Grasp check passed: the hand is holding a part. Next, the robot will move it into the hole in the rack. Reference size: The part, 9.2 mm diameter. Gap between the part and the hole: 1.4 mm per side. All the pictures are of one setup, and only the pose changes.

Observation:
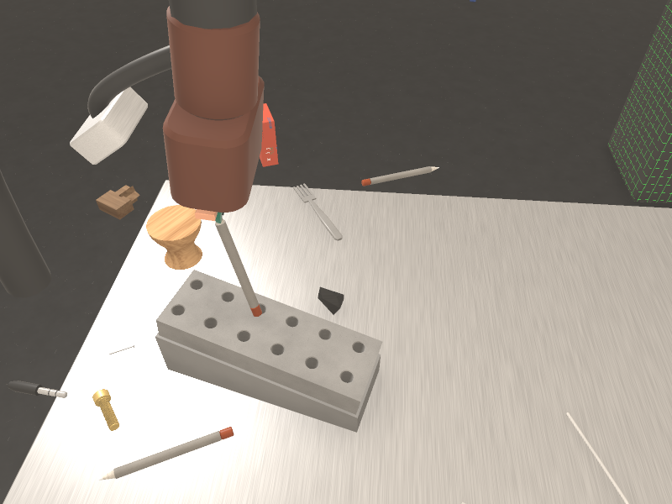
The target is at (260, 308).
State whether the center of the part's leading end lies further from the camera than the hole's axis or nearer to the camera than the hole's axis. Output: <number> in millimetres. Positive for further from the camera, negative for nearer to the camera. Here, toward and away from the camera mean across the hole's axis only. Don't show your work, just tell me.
-7.7

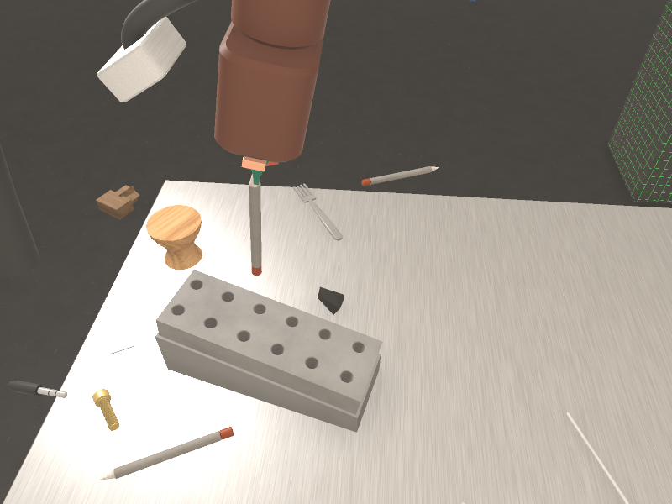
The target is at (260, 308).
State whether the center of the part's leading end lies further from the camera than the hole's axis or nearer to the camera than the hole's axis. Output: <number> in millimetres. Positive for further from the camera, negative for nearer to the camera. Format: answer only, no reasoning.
1.0

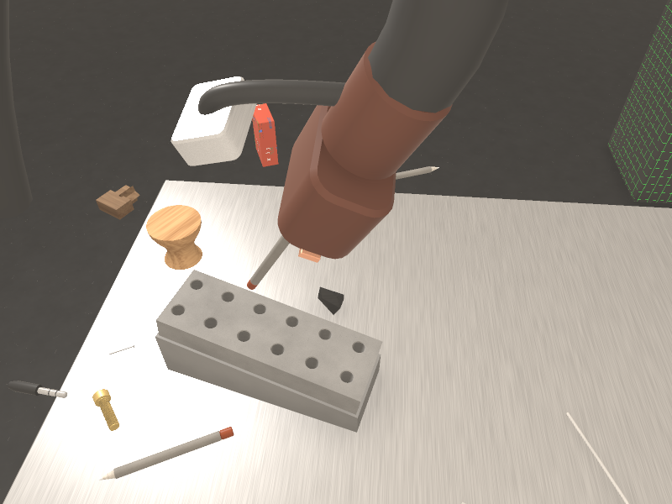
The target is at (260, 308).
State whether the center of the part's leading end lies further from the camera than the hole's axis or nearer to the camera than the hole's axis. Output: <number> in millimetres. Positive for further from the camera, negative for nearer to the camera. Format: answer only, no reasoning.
10.0

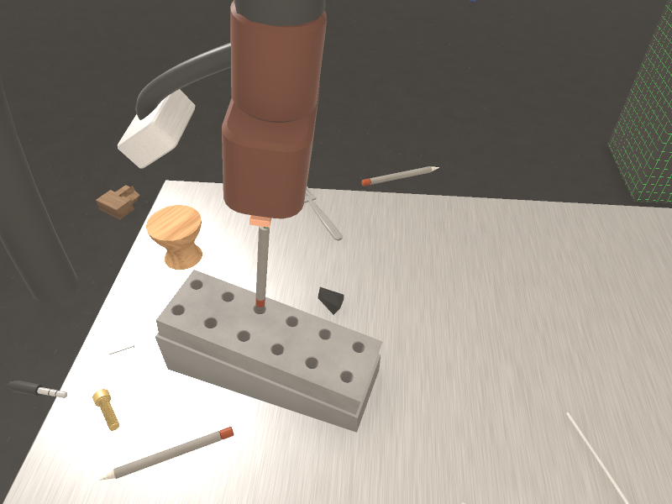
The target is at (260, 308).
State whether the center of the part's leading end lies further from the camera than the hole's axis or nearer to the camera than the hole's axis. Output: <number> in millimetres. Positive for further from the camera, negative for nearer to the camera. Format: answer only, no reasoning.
0.0

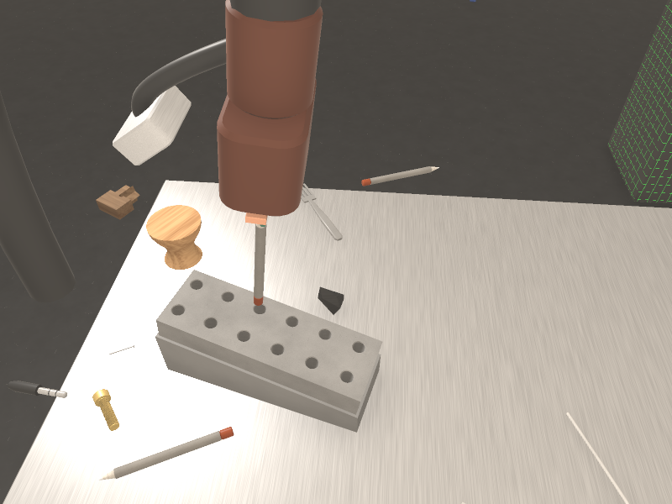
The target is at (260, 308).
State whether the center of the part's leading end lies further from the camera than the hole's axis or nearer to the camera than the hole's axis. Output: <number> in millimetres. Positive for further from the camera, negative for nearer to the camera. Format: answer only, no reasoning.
0.1

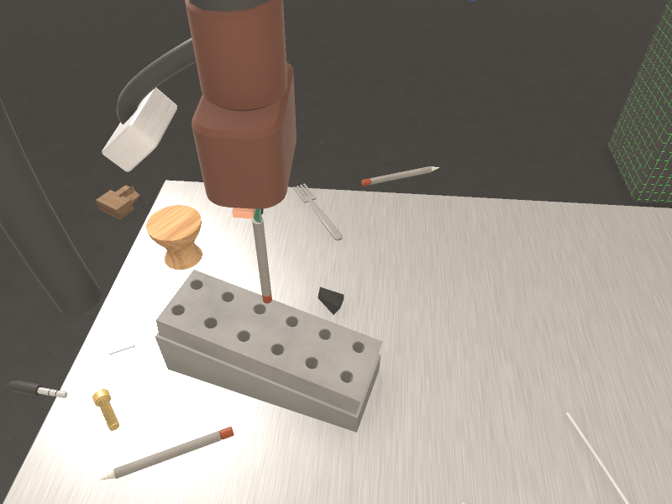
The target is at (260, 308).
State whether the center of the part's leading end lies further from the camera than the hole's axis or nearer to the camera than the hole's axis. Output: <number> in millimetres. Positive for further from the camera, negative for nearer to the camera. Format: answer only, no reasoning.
2.1

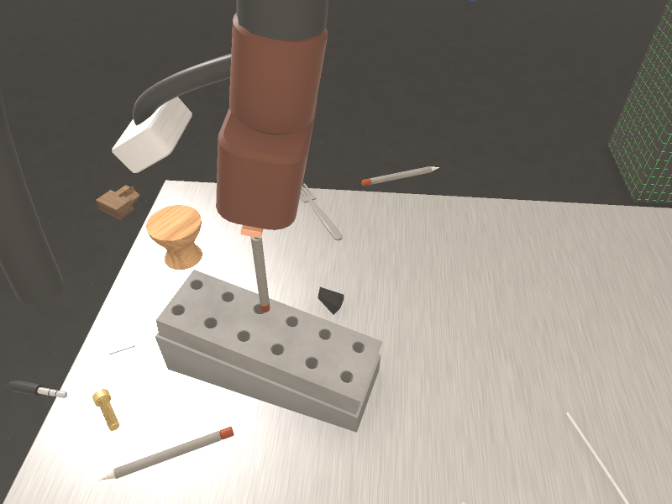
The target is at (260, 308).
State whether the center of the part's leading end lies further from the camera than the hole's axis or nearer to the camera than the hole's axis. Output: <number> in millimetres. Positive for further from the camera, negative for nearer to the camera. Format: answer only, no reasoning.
-0.9

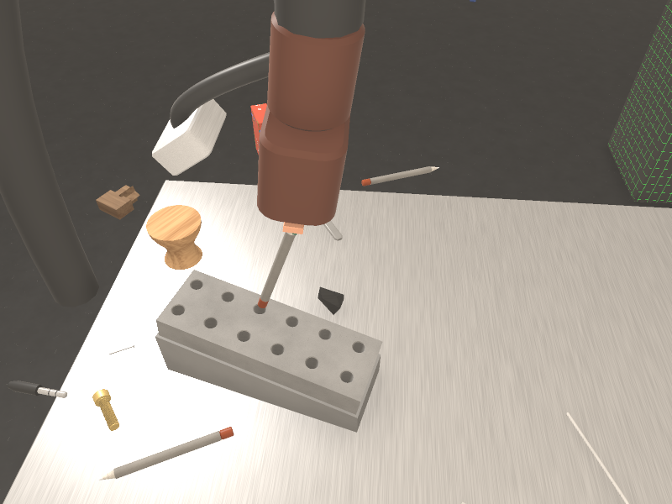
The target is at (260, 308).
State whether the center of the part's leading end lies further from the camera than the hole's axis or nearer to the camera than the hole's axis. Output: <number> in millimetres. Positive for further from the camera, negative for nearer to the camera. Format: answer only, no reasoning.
-0.2
